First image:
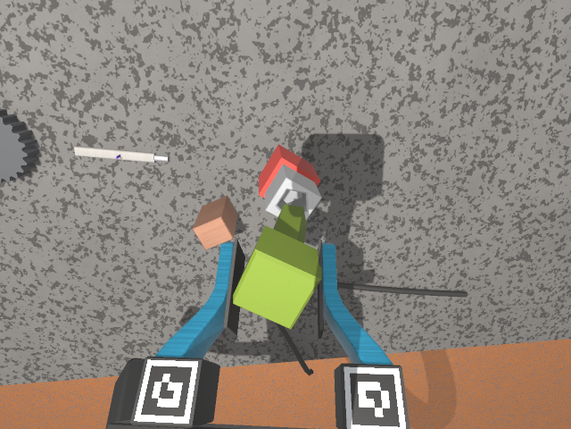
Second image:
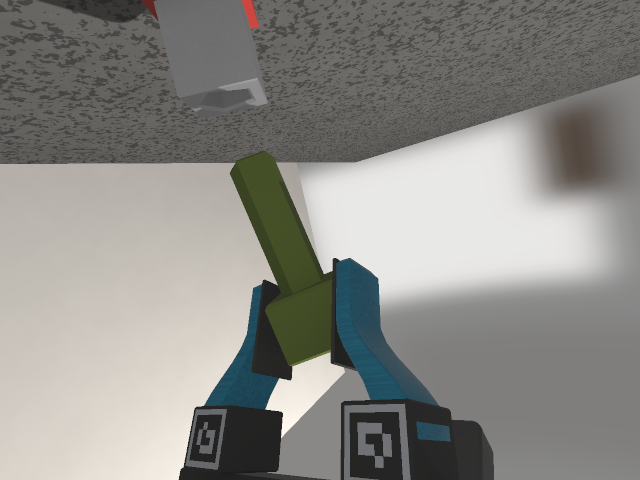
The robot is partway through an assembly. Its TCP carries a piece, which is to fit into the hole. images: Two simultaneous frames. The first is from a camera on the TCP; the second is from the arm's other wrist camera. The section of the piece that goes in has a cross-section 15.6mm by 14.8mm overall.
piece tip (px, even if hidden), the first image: (292, 217)
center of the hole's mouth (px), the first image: (293, 204)
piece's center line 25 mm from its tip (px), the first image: (286, 239)
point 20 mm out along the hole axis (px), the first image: (297, 219)
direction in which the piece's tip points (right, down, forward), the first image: [0.11, -0.37, 0.92]
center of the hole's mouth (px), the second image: (227, 101)
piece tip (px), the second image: (250, 160)
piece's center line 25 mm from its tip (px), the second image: (281, 231)
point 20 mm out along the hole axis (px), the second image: (242, 162)
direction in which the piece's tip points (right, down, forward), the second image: [-0.39, -0.92, -0.01]
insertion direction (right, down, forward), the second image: [-0.22, -0.97, -0.07]
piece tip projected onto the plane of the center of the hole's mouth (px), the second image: (235, 99)
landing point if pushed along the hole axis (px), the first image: (289, 202)

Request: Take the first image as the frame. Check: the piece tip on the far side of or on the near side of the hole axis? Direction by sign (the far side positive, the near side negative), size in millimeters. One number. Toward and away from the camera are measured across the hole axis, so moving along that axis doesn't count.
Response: -1.9

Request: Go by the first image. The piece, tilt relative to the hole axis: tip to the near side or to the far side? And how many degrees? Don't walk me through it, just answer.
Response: far side, 5°

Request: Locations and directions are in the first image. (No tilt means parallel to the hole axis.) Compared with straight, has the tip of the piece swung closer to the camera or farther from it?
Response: farther

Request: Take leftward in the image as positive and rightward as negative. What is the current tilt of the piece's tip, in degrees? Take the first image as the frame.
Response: -10°

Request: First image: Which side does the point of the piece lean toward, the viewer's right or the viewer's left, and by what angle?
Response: The viewer's right, 10°

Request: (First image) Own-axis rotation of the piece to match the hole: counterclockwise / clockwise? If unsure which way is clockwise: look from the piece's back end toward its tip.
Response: clockwise

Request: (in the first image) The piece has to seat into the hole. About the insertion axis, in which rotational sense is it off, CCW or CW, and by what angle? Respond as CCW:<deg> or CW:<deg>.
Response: CCW:7

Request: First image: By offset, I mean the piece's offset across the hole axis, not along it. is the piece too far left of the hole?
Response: yes

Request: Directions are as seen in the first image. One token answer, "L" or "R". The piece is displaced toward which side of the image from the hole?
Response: L

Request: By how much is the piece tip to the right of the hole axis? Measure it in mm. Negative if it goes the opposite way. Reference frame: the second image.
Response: +2.7

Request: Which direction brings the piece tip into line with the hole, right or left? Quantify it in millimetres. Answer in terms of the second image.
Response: left, 2.7 mm
